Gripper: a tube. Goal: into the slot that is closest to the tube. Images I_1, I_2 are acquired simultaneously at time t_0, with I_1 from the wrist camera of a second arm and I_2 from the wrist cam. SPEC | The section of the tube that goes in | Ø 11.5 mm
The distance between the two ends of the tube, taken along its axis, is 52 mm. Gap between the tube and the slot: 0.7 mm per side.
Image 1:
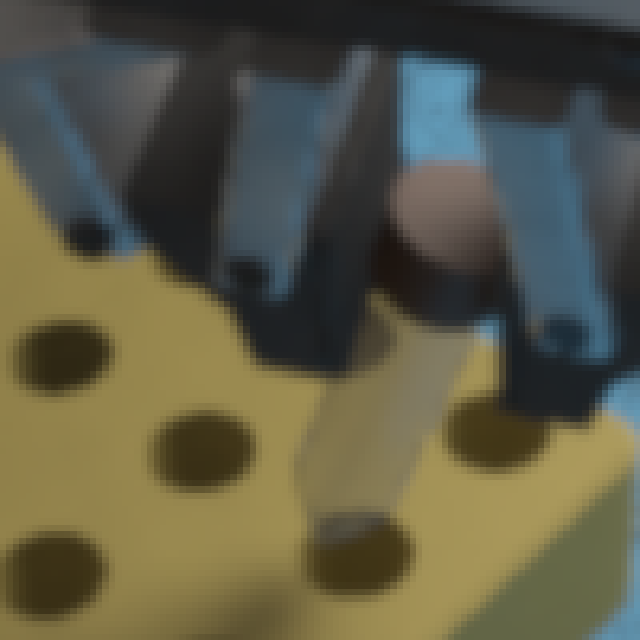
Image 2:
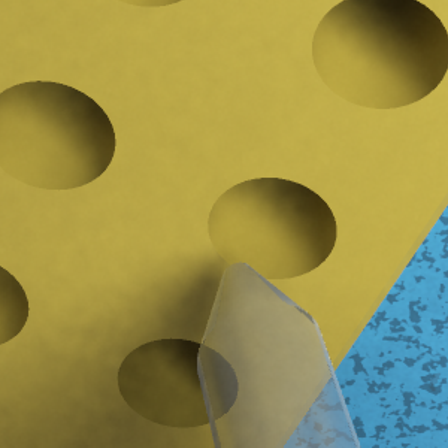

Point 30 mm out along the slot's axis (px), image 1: (342, 357)
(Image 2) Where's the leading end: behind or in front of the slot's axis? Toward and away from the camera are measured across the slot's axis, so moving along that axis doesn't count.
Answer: Behind
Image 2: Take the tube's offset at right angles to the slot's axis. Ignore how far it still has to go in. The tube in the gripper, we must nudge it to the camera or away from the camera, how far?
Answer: To the camera, 2.2 mm.
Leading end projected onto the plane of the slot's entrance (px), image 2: (243, 242)
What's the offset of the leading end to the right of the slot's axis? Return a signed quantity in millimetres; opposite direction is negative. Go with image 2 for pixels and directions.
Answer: -2.7
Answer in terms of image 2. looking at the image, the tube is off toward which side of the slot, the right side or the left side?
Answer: the left side
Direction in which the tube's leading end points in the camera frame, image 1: [-0.38, 0.58, 0.72]
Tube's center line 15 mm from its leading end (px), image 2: (271, 391)
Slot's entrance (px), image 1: (356, 553)
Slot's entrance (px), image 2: (272, 229)
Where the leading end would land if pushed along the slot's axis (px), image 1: (325, 561)
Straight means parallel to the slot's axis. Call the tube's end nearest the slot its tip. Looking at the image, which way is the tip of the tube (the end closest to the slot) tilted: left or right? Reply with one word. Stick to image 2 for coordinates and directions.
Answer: left
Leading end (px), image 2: (237, 274)
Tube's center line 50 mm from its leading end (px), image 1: (459, 229)
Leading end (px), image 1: (323, 534)
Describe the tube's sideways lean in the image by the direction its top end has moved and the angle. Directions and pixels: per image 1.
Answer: Right, 17.2°
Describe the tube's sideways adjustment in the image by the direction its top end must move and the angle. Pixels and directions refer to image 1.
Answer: Left, 17.2°
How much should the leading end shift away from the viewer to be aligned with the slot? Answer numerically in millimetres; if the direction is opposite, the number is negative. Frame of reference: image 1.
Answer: +0.7
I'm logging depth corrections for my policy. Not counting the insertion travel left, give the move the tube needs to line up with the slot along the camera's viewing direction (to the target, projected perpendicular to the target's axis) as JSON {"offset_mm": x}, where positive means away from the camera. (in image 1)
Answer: {"offset_mm": 0.7}
